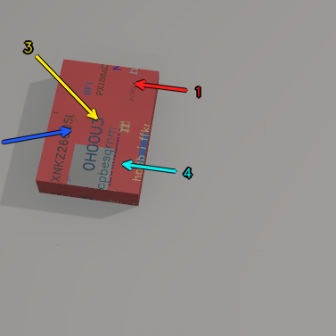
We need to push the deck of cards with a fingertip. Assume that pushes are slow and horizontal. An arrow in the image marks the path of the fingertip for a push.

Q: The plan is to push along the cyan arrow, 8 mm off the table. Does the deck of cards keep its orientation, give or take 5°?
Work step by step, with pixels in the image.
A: The push goes from (174, 171) to (123, 164).
In the image, it goes mostly left.
The center of mass is at (100, 131).
The push's line passes below the center of mass.
Pushing left, below the center of mass, turns it clockwise.
Answer: No.
